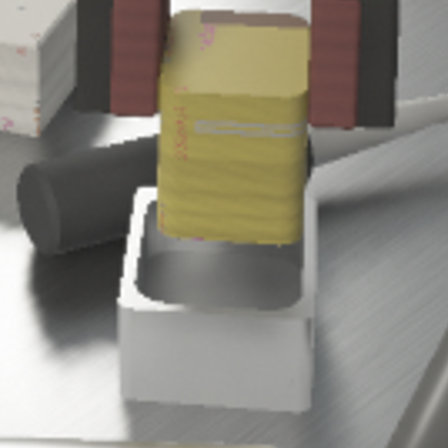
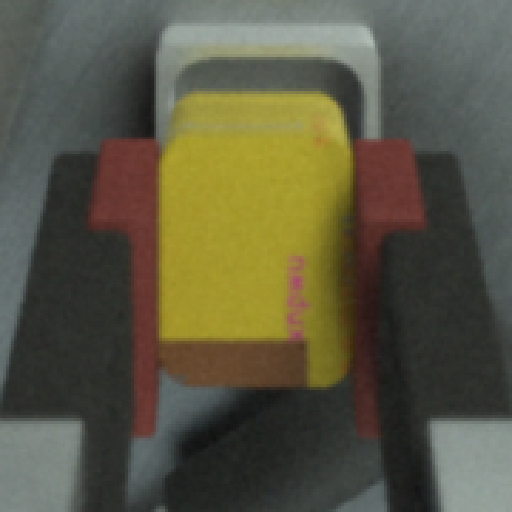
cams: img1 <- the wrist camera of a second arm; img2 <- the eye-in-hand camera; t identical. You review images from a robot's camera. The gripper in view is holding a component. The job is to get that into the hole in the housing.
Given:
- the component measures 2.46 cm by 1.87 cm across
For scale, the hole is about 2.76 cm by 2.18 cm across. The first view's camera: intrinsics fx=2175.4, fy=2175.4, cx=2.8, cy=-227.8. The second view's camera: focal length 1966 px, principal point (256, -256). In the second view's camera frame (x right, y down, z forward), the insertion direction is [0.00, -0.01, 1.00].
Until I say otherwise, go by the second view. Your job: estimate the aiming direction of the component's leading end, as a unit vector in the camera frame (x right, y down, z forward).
[0.00, -0.02, 1.00]
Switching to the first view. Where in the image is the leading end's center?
(232, 194)
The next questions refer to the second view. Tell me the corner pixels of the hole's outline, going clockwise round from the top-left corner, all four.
(169, 57), (365, 57), (365, 304), (170, 304)
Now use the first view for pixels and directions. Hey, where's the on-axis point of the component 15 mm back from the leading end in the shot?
(235, 92)
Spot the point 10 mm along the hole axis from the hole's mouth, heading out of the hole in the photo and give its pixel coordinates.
(223, 183)
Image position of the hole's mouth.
(221, 249)
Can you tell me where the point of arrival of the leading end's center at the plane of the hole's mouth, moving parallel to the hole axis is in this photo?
(231, 247)
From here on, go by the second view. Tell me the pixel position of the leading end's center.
(256, 205)
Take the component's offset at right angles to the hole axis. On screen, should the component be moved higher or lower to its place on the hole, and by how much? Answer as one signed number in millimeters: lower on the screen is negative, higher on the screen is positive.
+1 mm
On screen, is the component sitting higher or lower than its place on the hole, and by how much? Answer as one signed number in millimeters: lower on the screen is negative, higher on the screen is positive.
-1 mm
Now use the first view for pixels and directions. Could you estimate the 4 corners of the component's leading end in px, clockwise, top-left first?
(168, 145), (305, 153), (303, 247), (155, 237)
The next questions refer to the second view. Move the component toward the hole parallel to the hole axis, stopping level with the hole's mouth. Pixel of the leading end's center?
(255, 187)
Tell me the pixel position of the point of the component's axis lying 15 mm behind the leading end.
(256, 244)
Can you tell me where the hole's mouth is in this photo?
(267, 181)
